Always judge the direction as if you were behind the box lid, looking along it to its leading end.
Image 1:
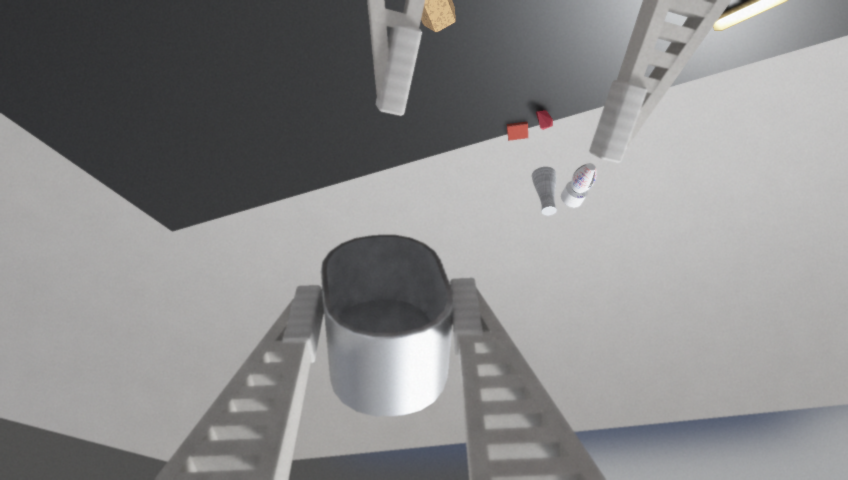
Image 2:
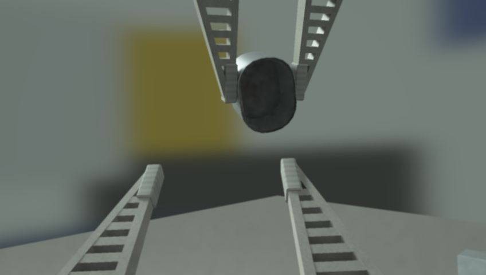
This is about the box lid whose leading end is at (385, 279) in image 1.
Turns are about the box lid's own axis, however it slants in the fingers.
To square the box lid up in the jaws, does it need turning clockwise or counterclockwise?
counterclockwise
